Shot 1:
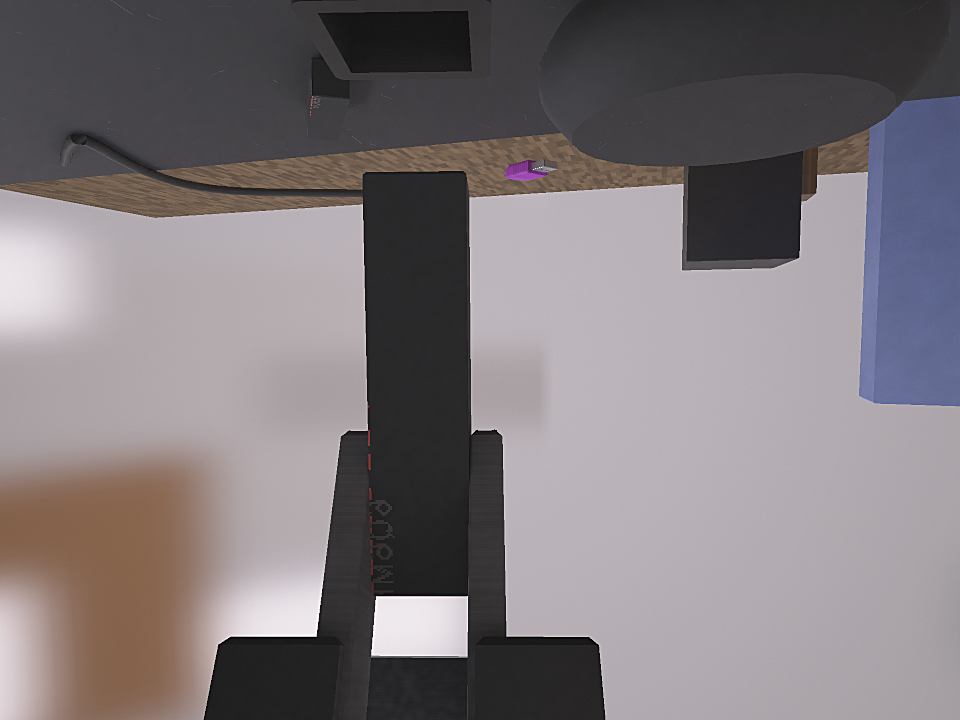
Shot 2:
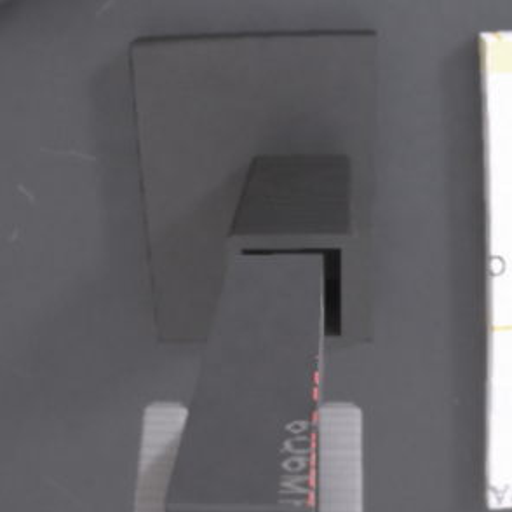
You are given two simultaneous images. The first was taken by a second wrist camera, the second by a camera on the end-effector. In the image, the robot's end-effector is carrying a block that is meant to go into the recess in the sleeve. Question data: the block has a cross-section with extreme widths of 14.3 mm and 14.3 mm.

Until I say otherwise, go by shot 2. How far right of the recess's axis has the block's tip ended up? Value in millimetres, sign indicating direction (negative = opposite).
-2.3

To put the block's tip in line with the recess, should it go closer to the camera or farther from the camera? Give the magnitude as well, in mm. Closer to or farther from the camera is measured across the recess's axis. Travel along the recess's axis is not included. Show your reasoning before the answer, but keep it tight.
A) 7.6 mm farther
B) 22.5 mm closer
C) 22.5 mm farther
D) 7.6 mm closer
Shot 2: leading end at (279, 294), recess at (292, 293)
Shot 1: leading end at (419, 181), recess at (403, 45)
Let g be the gap along the axis, d the offset away from shot 2's camera, and s the offset to the right in shot 2
s ≈ -2.3 mm
In shot 2 it looks 0.3 mm out along the axis: 0.44 g + 0.9 d + 0.02 s = 0.3
In shot 1 it looks 18.0 mm out along the axis: 0.92 g - 0.39 d = 18.0
Solving: g = 16.3 mm, d = -7.6 mm
Answer: A

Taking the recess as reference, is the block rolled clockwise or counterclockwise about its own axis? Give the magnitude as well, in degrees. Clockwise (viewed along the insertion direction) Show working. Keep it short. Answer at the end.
Across its leading end, its midline runs from (238, 294) to (320, 293)
Matched to the recess, that would run from (238, 294) to (320, 293)
So it's rolled about 0°
Answer: 0°
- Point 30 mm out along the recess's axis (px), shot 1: (406, 270)
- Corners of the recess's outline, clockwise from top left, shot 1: (317, 12), (468, 10), (471, 71), (351, 72)
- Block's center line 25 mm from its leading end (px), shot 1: (422, 349)
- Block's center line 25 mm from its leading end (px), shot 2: (267, 375)
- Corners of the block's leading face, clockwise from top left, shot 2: (235, 256), (319, 255), (321, 330), (240, 330)
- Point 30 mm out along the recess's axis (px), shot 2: (283, 380)
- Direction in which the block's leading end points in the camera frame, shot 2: [0.01, -0.44, 0.90]
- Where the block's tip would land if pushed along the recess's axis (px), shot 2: (284, 254)
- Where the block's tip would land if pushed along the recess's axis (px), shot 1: (418, 69)

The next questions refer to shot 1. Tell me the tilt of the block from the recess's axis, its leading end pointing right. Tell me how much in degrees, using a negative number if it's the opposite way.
0

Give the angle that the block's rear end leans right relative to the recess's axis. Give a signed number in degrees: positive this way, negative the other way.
0
